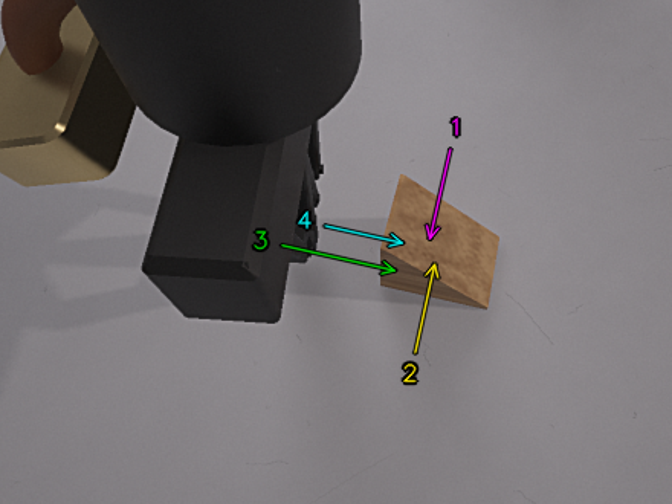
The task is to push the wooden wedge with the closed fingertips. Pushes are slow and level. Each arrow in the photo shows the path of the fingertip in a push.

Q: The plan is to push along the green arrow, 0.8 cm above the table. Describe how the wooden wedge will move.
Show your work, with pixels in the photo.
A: The push goes from (281, 245) to (394, 270).
In the photo, it goes mostly right.
The center of mass is at (427, 246). Projected to the push's height, it's at (427, 252).
The push's line passes below the center of mass.
Pushing right, below the center of mass, turns it counterclockwise.
Answer: It slides, and turns counterclockwise by about 10° (seen from above).
